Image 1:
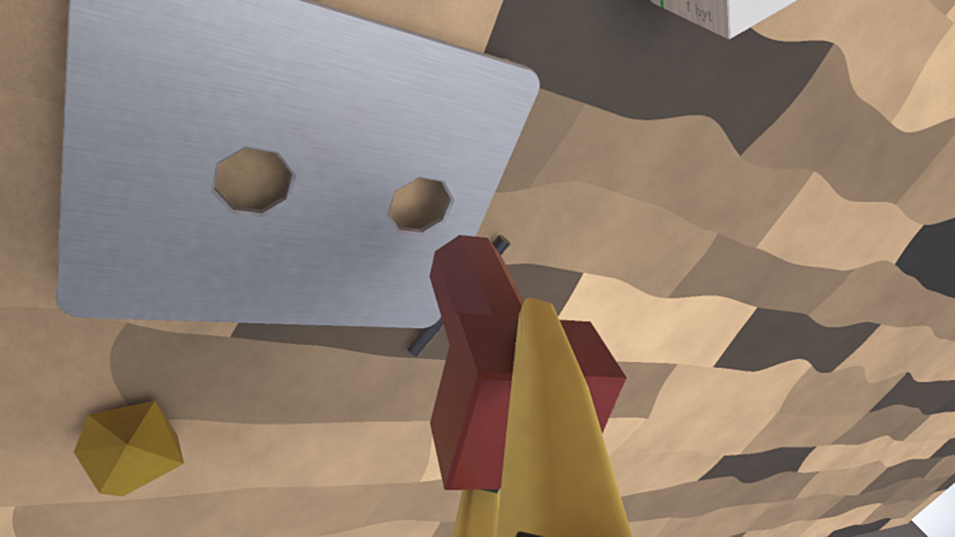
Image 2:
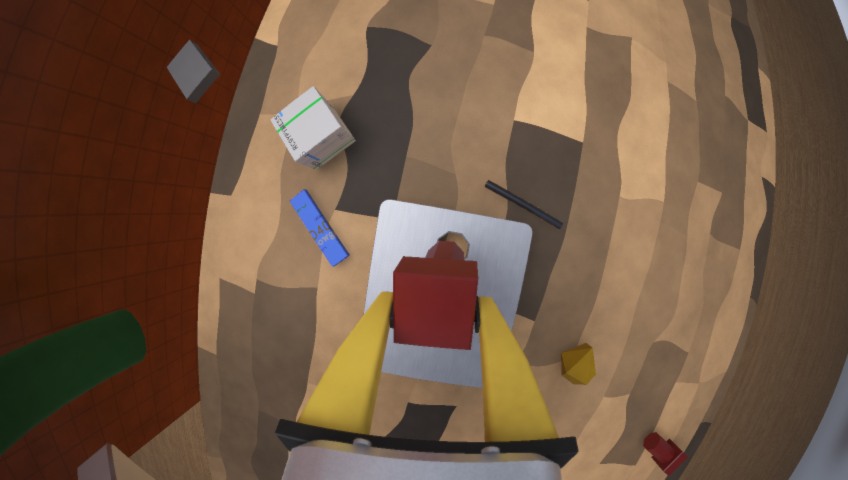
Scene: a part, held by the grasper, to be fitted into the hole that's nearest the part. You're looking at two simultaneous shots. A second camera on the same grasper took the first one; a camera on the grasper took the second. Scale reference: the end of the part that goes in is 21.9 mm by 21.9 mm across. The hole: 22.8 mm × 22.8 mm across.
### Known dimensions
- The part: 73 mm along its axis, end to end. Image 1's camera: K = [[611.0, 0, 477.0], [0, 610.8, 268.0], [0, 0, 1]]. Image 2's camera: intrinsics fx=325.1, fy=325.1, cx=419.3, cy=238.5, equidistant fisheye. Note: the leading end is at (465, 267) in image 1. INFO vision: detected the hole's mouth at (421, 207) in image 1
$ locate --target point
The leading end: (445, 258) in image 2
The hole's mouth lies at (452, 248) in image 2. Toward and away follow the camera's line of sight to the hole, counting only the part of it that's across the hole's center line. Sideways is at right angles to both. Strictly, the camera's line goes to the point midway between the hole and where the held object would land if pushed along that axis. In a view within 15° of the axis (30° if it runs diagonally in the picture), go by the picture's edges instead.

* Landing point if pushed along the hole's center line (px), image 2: (443, 250)
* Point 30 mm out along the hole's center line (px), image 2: (455, 252)
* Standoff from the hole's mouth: 47.0 mm
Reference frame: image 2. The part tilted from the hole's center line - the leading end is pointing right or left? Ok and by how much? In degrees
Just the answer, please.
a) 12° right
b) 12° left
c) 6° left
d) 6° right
d
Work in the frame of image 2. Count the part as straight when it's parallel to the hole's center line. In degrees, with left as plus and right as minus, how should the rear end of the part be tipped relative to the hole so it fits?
-6°
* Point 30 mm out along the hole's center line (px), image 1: (448, 253)
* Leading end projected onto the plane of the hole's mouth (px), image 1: (419, 191)
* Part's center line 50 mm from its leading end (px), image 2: (438, 291)
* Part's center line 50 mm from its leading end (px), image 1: (507, 370)
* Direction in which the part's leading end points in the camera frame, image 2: [0.14, -0.25, 0.96]
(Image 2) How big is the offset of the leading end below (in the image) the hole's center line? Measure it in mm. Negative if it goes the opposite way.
+1.9
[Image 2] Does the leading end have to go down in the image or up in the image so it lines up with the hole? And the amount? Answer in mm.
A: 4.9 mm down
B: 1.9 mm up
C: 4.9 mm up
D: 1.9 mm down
B
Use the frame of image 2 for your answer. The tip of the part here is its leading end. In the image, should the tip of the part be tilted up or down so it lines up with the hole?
down
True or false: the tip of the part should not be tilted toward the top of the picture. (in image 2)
True
